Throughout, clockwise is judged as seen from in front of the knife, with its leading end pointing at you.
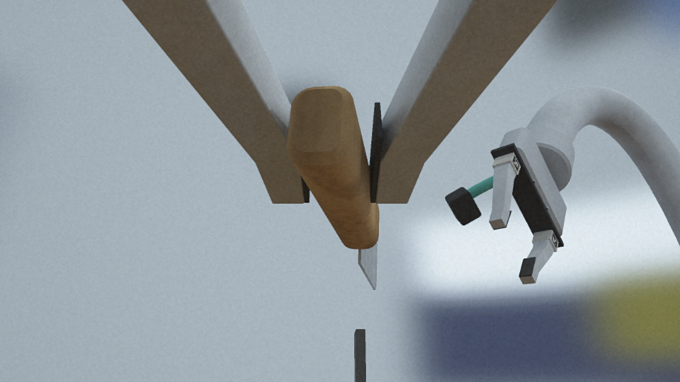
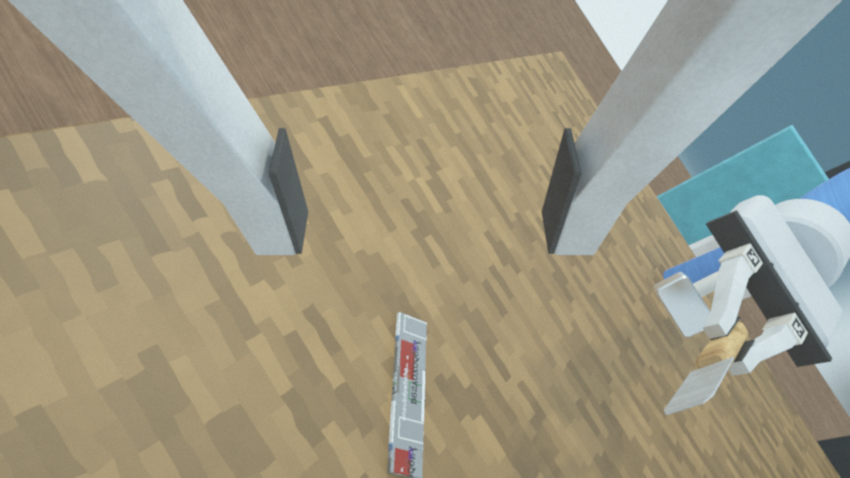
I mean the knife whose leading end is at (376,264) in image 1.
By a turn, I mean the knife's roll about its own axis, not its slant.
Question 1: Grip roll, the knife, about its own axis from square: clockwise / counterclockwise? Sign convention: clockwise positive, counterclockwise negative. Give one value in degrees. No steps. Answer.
-2.9
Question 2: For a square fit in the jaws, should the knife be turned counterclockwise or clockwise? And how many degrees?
2.9 deg clockwise
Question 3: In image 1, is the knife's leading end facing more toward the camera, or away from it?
Away
